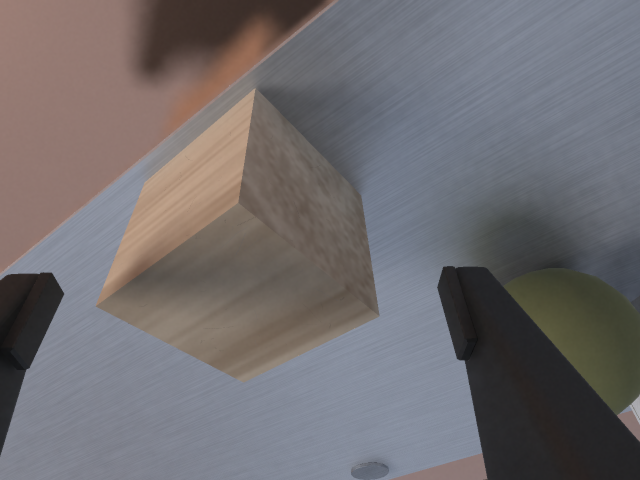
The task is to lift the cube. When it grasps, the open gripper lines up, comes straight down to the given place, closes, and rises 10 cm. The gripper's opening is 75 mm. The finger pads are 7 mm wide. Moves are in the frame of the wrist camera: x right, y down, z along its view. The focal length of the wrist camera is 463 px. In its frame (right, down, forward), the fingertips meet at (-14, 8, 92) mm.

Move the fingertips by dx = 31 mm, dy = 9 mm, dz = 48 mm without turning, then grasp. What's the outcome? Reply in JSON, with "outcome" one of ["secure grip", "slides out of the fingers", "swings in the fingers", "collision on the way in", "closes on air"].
{"outcome": "collision on the way in"}

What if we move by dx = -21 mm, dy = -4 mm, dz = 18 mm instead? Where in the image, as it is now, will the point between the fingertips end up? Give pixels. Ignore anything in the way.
(174, 254)

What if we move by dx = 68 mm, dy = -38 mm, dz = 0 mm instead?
(597, 86)

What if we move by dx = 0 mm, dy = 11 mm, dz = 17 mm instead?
(262, 321)

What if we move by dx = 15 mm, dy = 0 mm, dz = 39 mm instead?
(324, 267)
